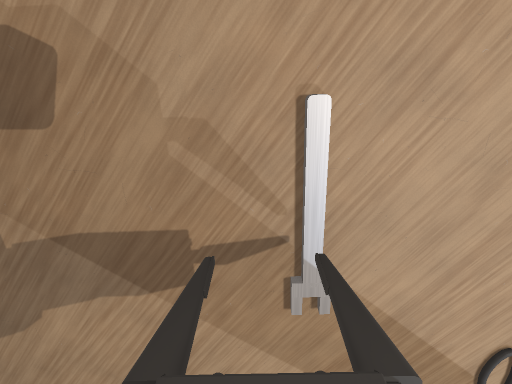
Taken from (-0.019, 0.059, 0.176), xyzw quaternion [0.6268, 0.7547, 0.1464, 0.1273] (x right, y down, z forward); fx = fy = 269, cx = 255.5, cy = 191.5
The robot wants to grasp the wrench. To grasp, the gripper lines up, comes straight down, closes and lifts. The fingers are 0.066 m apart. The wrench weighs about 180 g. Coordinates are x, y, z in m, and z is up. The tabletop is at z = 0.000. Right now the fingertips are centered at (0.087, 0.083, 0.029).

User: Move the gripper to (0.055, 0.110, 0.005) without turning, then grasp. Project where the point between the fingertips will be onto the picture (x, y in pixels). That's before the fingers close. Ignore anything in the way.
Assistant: (311, 206)

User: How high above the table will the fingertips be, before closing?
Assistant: 0.005 m

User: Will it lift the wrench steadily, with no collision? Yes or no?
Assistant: Yes

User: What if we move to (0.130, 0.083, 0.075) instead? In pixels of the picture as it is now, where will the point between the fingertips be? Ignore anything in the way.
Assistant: (251, 371)
